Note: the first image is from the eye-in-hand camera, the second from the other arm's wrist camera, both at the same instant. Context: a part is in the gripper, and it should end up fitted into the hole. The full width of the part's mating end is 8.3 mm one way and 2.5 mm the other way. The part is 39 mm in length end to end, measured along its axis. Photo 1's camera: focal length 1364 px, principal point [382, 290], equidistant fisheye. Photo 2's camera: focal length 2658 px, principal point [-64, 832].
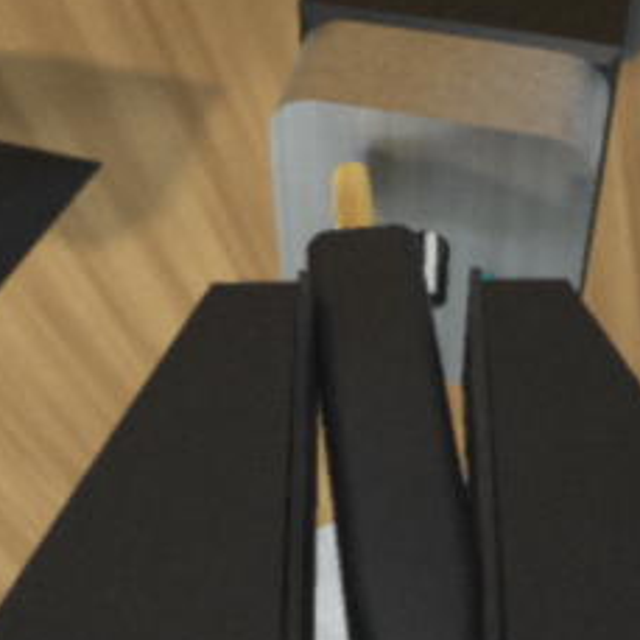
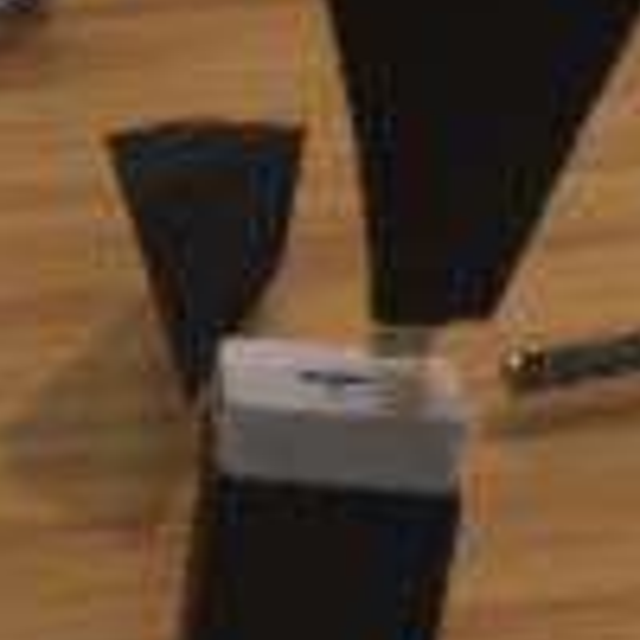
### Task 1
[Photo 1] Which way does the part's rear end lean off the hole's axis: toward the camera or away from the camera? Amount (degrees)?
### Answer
toward, 4°
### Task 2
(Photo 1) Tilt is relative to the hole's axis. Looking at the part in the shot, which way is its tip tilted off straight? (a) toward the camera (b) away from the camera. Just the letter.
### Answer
b
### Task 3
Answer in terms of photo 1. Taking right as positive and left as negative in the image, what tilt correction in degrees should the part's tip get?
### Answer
19°
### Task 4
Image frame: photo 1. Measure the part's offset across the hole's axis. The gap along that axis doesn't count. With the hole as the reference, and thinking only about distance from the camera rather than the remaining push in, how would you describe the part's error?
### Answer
Closer to the camera than the target
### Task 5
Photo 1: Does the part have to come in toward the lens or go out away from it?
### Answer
out
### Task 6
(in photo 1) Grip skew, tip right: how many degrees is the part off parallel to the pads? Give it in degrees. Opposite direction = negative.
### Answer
-7
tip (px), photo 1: [351, 201]
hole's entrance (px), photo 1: [428, 270]
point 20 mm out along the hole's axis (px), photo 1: [368, 491]
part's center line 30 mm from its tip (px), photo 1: [406, 575]
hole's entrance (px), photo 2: [333, 378]
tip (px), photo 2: [399, 353]
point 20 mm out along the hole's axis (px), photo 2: [357, 217]
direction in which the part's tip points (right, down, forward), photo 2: [-0.05, 0.64, 0.77]
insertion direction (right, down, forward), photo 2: [-0.07, 0.86, 0.51]
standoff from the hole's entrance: 1.9 mm
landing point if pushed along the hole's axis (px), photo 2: [396, 368]
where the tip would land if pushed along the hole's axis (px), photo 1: [357, 183]
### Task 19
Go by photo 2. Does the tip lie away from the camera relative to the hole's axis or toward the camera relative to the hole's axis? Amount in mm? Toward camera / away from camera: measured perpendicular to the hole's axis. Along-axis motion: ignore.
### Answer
away, 6.4 mm
